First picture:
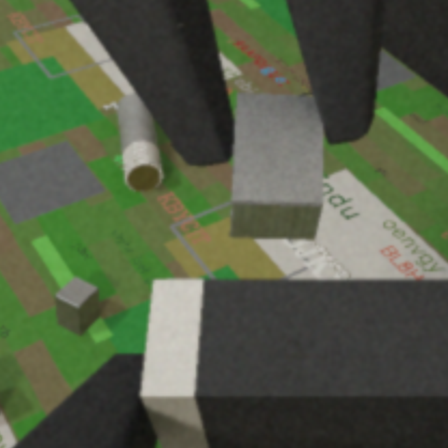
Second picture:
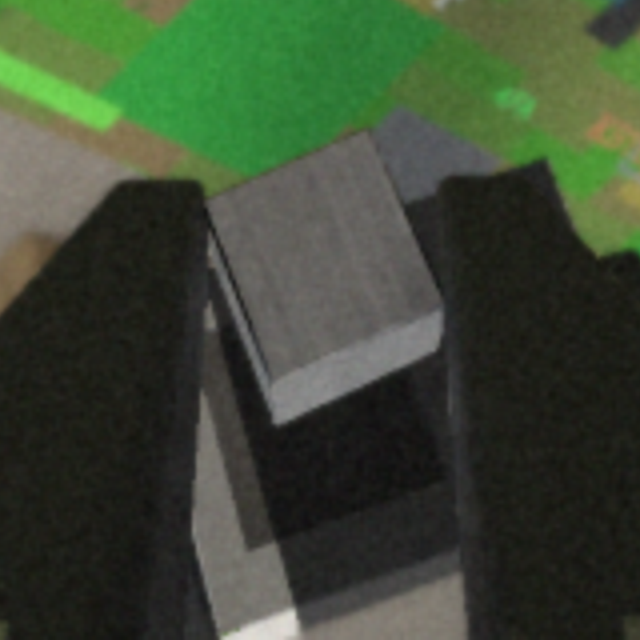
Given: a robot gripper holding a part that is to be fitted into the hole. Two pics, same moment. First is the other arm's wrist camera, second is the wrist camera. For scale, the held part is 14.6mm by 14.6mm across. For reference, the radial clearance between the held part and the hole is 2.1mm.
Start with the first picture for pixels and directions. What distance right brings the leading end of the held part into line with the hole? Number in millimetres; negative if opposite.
-2
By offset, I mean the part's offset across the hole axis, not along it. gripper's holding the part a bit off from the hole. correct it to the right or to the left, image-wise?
to the left
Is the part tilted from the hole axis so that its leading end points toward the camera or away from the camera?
away
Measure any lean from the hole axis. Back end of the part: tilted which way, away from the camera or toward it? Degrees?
Toward the camera, 4°
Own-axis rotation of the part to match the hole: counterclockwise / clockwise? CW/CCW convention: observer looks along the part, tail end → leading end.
clockwise
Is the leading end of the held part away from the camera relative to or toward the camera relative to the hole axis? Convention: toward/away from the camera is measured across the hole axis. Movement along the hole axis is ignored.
away
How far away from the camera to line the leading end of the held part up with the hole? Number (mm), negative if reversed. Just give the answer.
-4
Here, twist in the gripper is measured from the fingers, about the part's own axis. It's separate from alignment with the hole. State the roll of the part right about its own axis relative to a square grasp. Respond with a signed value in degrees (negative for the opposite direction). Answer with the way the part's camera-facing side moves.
23
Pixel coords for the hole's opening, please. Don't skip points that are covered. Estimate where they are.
[256, 320]
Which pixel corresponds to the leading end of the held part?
[275, 222]
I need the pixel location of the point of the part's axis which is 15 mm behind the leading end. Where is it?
[276, 140]
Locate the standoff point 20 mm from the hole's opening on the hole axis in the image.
[261, 200]
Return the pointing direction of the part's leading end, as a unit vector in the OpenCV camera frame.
[0.01, 0.81, -0.59]
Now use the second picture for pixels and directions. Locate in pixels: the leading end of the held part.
[321, 302]
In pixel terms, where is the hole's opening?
[315, 405]
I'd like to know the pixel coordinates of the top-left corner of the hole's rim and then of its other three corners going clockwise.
[189, 335], [378, 270], [448, 479], [247, 552]
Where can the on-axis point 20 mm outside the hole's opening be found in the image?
[311, 352]
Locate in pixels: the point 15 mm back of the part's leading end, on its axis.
[322, 265]
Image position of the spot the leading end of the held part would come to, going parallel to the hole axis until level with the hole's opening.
[324, 354]
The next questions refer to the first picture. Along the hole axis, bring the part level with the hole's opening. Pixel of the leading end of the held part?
[271, 330]
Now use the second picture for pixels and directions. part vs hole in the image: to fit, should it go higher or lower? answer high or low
low
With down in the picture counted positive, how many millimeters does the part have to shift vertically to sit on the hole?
4 mm
